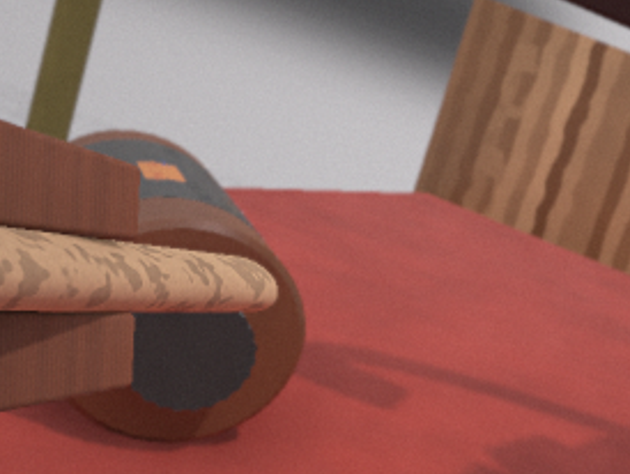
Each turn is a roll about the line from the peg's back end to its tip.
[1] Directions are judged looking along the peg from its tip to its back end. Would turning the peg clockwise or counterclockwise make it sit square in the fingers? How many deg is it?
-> Clockwise, 17 degrees
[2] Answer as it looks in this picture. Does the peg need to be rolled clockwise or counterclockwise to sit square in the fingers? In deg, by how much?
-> Counterclockwise, 17 degrees
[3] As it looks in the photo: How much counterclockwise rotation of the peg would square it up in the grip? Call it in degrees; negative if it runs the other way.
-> 17
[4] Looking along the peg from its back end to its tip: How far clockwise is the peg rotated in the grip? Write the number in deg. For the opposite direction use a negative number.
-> 17
